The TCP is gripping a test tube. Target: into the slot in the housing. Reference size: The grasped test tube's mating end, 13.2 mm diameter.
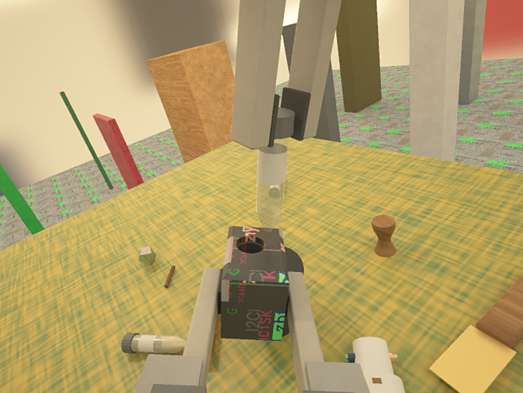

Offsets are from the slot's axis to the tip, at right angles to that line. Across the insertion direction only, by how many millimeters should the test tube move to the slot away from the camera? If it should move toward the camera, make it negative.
-6 mm

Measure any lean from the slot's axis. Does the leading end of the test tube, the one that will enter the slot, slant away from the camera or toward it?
away

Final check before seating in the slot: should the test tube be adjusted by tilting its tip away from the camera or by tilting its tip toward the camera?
It should be adjusted by tilting its tip 4° toward the camera.

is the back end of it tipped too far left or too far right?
left

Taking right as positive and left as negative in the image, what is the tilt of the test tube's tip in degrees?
2°

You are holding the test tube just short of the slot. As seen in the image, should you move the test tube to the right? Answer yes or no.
No
